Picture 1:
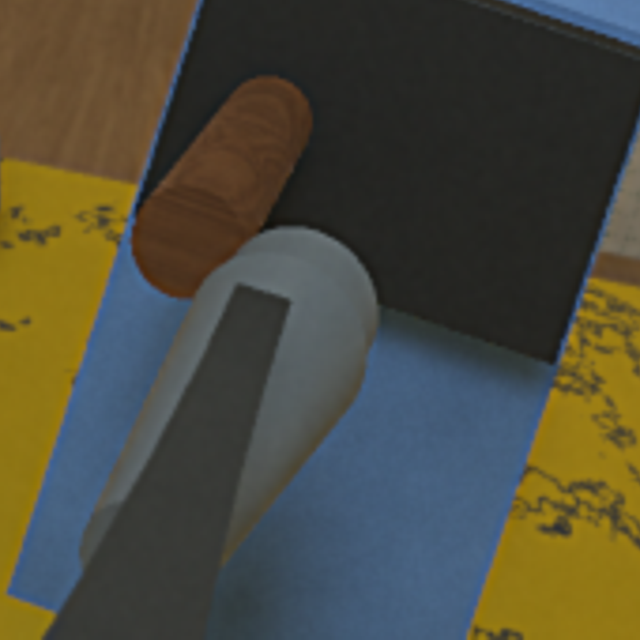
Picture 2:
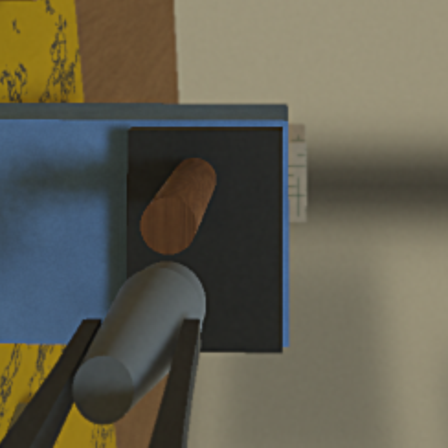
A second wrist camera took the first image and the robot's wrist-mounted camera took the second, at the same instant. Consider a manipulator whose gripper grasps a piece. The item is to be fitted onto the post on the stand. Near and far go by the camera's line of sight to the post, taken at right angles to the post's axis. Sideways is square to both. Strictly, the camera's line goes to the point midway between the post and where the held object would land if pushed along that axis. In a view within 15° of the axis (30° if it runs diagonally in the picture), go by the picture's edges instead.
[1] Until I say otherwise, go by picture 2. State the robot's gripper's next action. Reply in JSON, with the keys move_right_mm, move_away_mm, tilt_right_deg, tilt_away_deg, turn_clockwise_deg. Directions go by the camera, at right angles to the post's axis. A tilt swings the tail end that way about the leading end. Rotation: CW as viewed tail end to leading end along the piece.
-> {"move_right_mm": -8.5, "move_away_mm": -14.9, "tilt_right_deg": 7, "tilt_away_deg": 4, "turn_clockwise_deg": 0}
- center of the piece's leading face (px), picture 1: [299, 305]
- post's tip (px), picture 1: [187, 242]
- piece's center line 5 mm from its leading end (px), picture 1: [285, 328]
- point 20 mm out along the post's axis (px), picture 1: [133, 324]
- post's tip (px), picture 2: [168, 225]
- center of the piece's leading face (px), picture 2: [166, 303]
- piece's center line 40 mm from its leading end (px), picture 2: [107, 384]
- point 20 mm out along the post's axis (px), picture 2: [150, 256]
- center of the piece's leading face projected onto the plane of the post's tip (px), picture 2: [172, 289]
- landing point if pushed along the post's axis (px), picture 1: [311, 276]

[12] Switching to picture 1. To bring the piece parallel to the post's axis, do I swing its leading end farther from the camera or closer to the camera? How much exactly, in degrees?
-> farther, 5.3°

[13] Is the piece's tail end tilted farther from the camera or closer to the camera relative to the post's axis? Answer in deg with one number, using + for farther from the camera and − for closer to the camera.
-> 5.3
